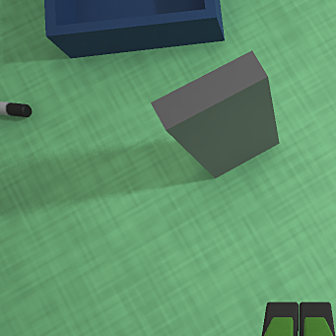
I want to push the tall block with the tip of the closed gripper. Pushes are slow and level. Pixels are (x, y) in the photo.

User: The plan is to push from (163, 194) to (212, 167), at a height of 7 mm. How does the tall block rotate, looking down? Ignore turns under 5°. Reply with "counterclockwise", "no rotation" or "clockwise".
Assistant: no rotation
